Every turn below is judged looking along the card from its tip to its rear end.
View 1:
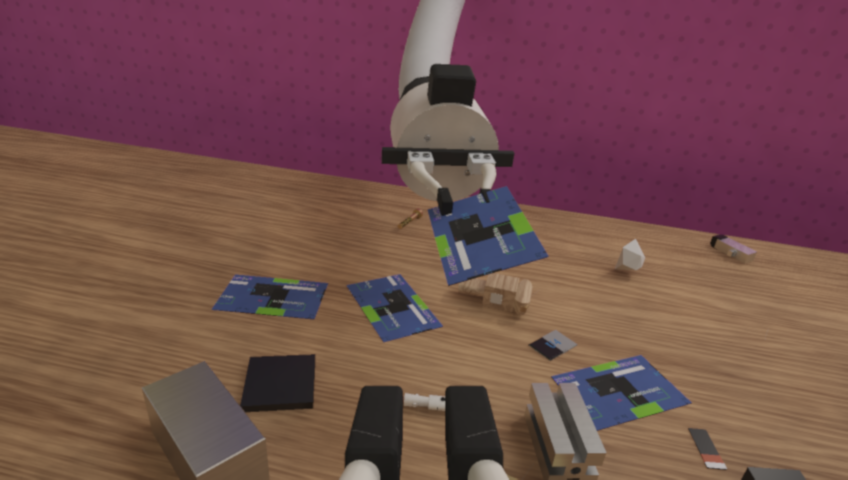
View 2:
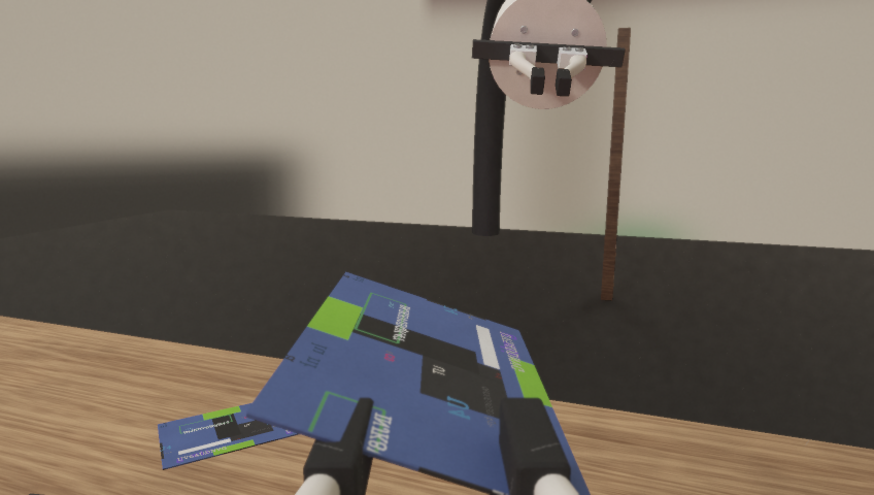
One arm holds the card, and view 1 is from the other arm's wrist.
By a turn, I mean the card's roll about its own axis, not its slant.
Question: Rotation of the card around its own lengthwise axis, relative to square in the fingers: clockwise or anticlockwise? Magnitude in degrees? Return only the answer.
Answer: 19 degrees anticlockwise
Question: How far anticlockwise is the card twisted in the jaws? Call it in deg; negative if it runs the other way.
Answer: +19
